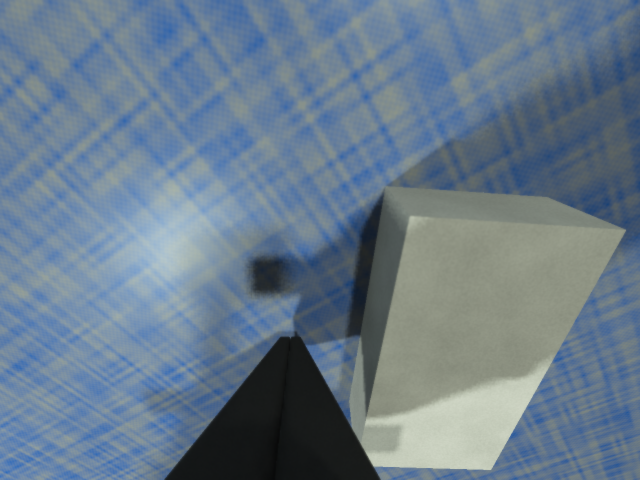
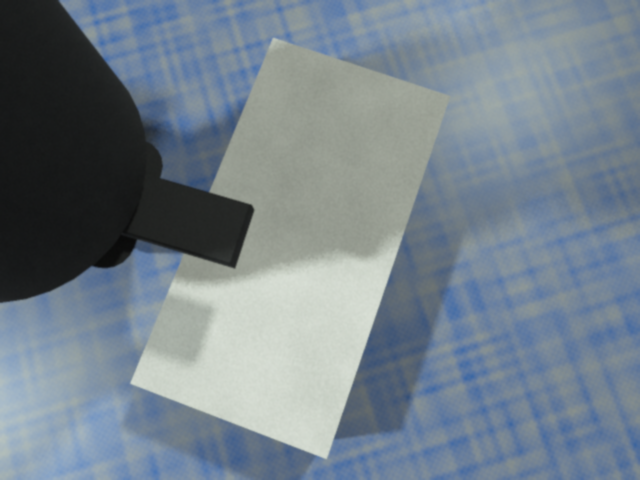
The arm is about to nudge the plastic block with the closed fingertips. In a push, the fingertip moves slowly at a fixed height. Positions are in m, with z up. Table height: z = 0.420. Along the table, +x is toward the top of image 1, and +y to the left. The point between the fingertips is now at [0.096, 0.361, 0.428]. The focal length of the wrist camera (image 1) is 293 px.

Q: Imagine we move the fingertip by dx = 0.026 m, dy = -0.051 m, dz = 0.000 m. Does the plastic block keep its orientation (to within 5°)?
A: No.

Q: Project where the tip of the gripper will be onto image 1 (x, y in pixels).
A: [416, 300]

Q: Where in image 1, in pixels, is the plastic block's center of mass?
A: [443, 342]

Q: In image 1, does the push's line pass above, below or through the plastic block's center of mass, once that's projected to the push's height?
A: Above it
